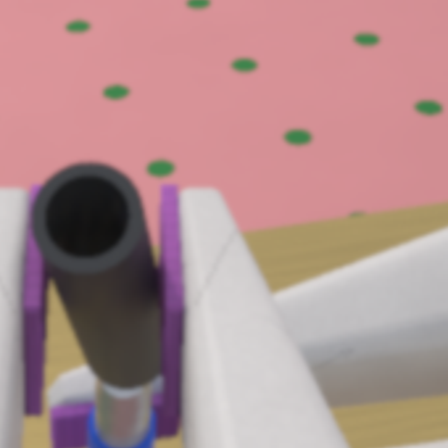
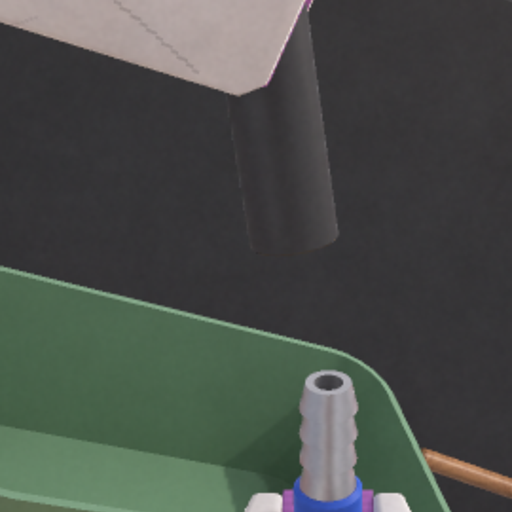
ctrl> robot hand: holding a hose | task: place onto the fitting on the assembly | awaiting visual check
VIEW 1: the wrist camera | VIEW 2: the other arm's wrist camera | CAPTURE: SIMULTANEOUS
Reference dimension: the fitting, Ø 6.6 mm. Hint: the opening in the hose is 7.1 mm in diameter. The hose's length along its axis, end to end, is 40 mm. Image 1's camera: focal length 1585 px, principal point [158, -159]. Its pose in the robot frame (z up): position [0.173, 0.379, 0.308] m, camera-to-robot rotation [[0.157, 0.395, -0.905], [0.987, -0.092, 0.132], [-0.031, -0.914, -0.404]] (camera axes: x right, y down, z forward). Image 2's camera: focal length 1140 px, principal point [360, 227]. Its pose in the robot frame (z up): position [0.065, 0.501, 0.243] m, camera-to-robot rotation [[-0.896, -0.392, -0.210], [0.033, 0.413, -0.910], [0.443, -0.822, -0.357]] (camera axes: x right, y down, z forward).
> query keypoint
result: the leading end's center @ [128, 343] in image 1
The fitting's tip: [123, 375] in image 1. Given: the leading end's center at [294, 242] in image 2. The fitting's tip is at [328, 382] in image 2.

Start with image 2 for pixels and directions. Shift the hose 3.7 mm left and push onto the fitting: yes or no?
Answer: No. That move goes the wrong way. Tilt the hose's tail end 8° right and 7° toward the camera, pivoting on its leading end. Shift the hose 3.7 mm right. Then guide it straight on.
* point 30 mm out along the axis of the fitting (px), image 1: [127, 252]
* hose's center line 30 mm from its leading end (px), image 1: [98, 253]
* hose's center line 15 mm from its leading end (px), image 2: [273, 102]
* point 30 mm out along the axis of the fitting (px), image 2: [330, 126]
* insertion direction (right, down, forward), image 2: [-0.02, 0.92, 0.40]
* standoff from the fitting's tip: 17.0 mm
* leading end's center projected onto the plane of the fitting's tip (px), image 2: [295, 381]
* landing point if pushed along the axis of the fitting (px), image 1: [125, 407]
